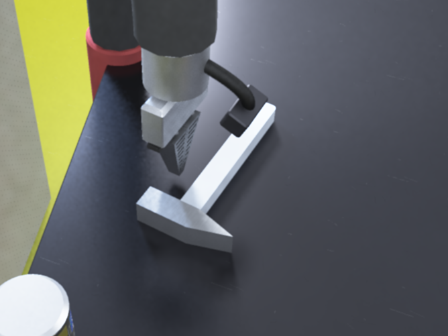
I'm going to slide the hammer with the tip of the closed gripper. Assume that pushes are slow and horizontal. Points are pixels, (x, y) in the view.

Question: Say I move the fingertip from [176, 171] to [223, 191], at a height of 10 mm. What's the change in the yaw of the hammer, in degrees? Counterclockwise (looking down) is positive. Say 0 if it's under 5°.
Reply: -32
